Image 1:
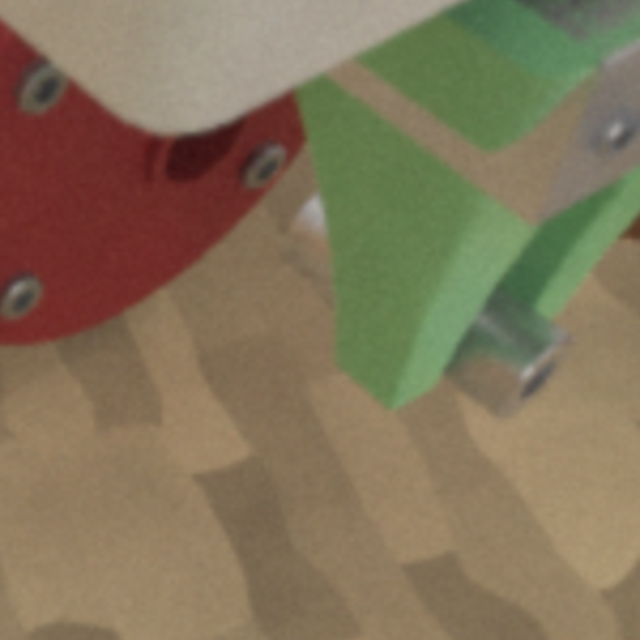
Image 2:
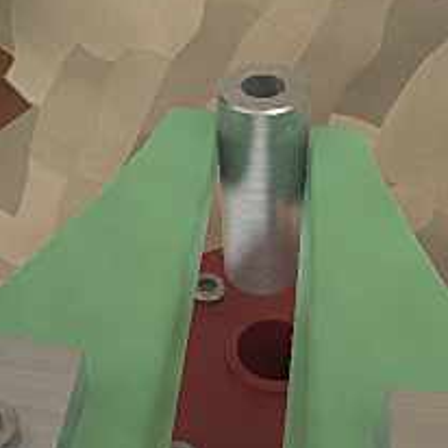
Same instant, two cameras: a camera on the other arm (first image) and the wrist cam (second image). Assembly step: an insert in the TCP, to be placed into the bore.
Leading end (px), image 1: (314,222)
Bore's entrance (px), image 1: (205,141)
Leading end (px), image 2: (263,266)
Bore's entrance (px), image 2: (275,349)
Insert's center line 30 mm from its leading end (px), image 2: (263,91)
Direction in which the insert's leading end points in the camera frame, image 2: [0.00, 0.77, 0.64]
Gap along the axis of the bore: 15.4 mm
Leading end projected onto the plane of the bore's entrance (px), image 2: (253,330)
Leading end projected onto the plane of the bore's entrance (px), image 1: (224,149)
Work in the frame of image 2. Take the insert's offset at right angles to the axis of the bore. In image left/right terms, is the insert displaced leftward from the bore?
Yes
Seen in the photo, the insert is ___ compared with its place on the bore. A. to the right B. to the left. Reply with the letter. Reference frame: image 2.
B
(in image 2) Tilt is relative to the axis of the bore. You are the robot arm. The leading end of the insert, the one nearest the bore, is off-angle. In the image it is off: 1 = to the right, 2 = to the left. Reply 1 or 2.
1
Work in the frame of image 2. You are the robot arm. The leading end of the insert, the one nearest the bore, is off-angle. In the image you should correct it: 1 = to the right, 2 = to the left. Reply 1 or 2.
2
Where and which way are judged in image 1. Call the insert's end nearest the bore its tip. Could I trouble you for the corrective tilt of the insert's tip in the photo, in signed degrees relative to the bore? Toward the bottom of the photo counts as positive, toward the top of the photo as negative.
-4°
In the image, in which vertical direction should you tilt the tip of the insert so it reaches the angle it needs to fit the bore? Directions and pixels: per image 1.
Up
